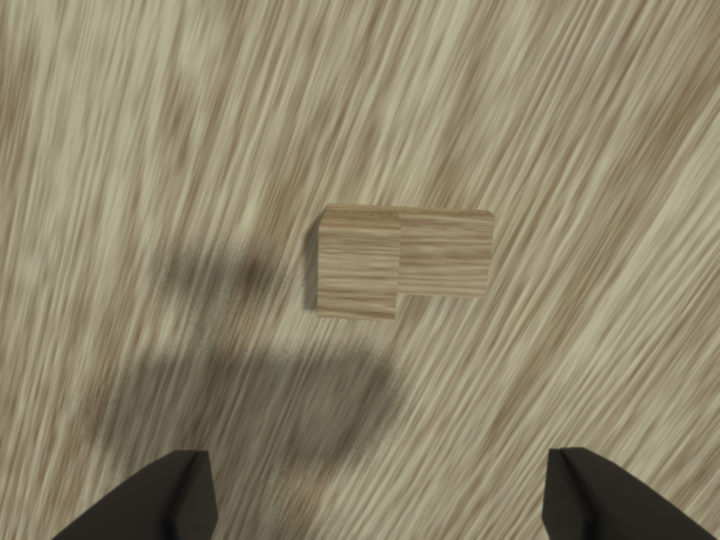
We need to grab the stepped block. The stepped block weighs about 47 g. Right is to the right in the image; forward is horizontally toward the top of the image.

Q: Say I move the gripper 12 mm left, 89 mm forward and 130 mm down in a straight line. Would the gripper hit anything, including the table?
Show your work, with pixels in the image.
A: Path of the gripper's tip: [377, 483] to [346, 45]
Height above the table: 157 mm to 26 mm
Nothing is in the way.
Answer: No.
